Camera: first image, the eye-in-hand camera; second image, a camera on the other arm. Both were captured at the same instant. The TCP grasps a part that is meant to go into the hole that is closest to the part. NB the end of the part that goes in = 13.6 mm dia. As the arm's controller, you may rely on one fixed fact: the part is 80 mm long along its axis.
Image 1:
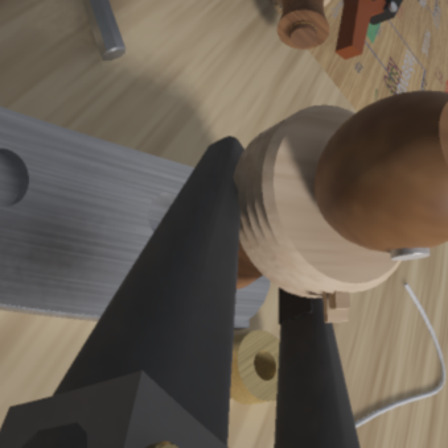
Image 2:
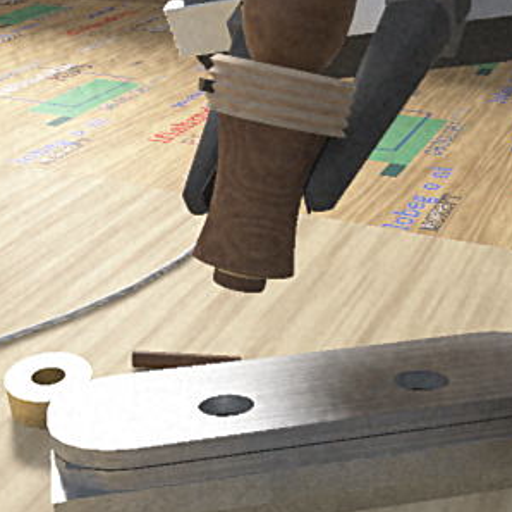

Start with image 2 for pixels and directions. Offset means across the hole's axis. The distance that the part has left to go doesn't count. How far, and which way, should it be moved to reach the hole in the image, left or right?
4.7 mm left

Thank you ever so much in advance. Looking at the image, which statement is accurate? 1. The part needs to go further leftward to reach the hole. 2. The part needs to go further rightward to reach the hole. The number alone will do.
1

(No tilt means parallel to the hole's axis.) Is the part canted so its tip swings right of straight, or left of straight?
Left

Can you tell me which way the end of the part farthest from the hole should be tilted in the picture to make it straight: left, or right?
Left

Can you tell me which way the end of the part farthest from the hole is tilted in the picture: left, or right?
Right

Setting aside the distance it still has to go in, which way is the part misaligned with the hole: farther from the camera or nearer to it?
Farther

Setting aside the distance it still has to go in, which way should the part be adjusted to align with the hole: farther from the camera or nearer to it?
Nearer

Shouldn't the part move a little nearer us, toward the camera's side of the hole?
Yes
